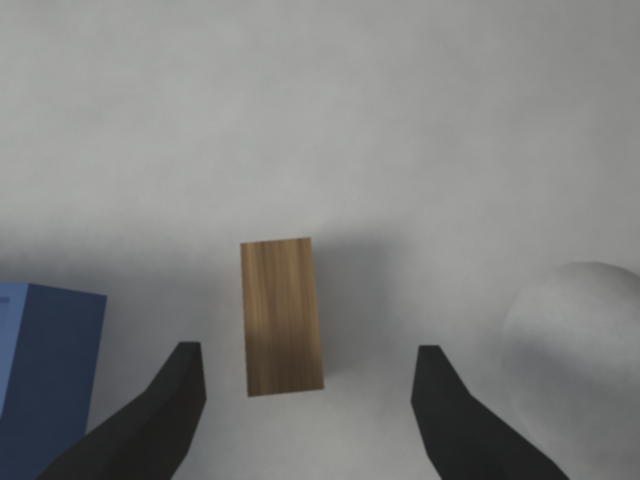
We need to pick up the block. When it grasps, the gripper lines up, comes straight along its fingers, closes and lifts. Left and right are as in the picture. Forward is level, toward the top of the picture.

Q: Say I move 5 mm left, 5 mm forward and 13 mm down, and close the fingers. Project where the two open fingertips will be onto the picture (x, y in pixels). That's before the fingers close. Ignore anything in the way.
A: (199, 353) and (387, 355)

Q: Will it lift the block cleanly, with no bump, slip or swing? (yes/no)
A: yes
